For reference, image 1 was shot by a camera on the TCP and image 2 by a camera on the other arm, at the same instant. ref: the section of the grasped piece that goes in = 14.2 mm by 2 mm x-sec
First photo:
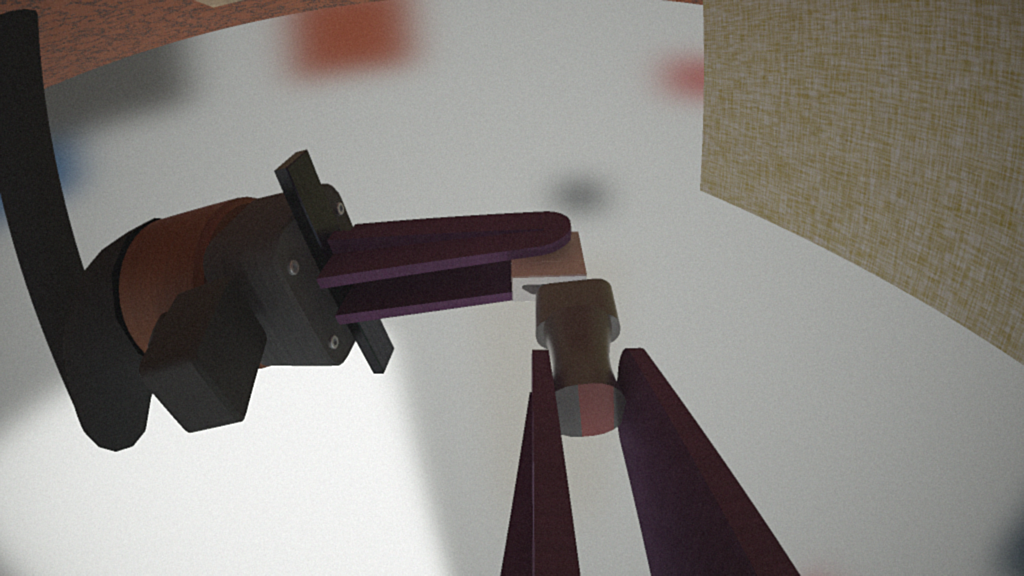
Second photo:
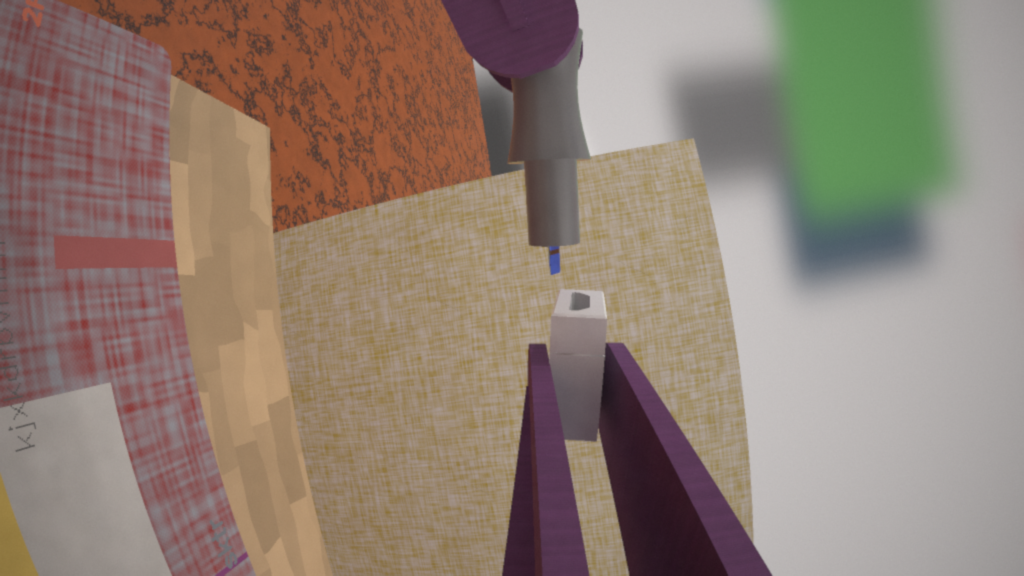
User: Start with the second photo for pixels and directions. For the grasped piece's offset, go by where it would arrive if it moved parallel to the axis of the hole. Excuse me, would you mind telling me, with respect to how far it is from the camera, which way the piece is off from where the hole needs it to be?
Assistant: Too far from the camera
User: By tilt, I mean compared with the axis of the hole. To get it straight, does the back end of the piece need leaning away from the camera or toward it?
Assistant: Away from the camera
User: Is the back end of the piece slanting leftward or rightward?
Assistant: It slants leftward.
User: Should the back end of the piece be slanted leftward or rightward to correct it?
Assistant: It should be slanted rightward.
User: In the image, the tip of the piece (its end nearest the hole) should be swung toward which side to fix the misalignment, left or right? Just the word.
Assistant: left
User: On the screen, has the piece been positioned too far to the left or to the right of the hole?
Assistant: It has been positioned too far to the left.
